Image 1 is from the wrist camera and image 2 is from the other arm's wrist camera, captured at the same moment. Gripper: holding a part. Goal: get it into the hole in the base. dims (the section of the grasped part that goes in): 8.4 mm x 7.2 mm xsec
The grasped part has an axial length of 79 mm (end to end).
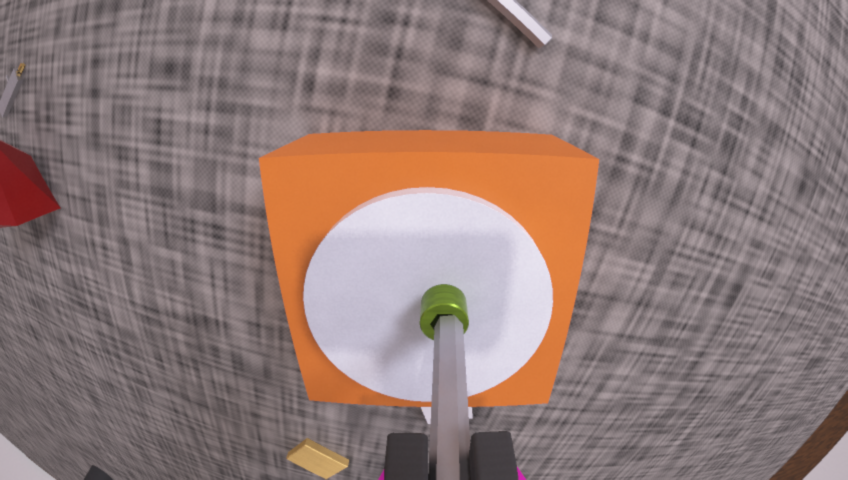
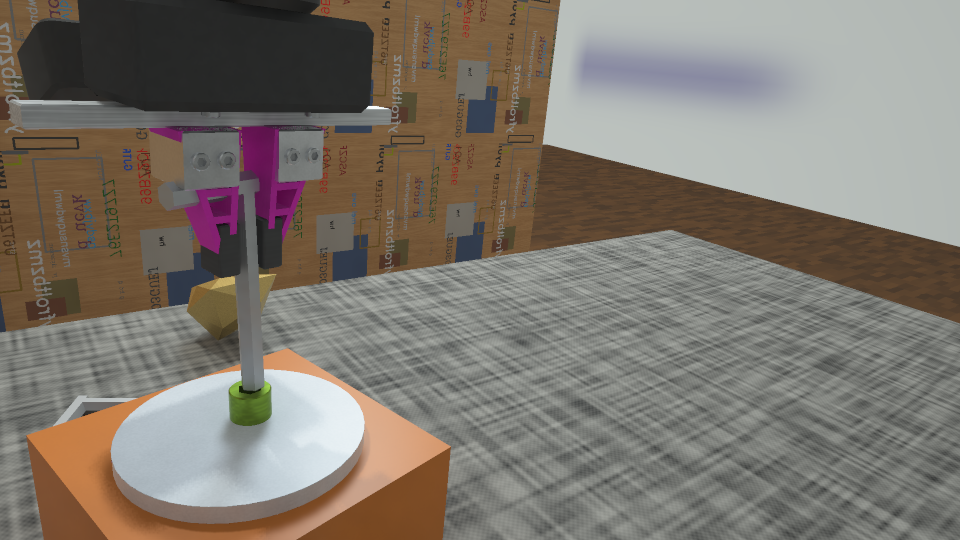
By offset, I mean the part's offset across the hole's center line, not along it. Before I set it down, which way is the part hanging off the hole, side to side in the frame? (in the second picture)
Right

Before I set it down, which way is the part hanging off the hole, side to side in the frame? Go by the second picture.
Right

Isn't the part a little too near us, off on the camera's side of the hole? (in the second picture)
No

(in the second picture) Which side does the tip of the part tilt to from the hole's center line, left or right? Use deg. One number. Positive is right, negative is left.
1

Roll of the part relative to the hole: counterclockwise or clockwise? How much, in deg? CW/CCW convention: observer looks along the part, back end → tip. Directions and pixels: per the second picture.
8 degrees counterclockwise

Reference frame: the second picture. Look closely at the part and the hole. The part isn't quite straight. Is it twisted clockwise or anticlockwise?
anticlockwise
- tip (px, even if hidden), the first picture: (448, 324)
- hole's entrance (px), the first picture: (444, 324)
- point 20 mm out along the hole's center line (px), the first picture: (445, 371)
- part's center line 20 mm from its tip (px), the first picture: (449, 371)
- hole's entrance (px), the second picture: (250, 388)
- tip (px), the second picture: (253, 386)
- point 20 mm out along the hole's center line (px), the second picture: (248, 338)
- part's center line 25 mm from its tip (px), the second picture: (249, 323)
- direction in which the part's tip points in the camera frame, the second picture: [-0.07, 0.94, 0.33]
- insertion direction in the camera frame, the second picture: [-0.09, 0.94, 0.33]
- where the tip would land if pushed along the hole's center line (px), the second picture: (253, 387)
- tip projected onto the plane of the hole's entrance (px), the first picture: (448, 324)
